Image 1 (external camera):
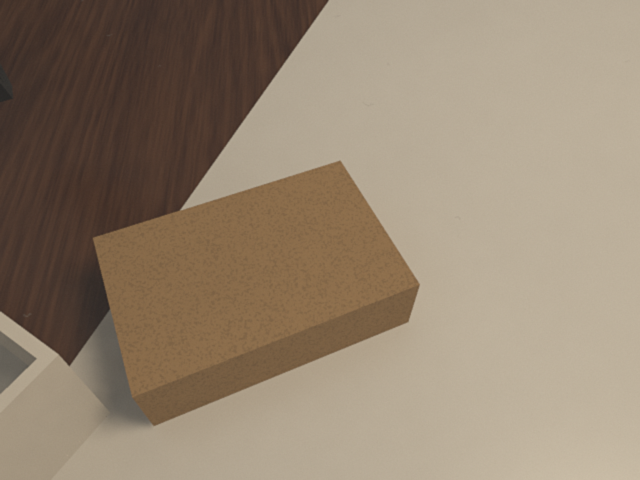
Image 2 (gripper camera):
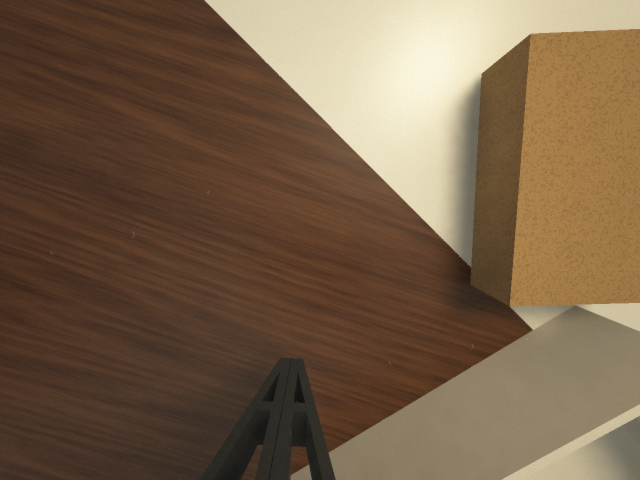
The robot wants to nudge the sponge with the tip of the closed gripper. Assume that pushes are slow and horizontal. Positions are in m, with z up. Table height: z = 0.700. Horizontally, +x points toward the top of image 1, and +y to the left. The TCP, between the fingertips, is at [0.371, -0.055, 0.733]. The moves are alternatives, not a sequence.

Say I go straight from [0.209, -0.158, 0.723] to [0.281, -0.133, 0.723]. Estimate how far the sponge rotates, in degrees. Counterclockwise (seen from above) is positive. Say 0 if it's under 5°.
-33

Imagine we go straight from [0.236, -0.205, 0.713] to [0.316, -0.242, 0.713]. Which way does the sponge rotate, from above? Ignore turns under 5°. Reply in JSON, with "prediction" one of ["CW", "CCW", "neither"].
{"prediction": "CCW"}

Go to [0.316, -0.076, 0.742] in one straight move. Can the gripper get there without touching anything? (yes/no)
yes

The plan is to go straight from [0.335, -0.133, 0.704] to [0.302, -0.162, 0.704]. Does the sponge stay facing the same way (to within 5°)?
Yes

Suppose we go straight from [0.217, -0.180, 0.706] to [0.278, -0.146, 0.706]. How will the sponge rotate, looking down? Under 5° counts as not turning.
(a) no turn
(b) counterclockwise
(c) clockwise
c

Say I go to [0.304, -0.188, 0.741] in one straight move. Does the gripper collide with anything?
No

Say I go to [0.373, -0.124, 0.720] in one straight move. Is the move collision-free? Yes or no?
Yes

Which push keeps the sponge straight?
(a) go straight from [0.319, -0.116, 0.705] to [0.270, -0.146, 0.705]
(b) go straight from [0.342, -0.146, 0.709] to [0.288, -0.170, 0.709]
(b)
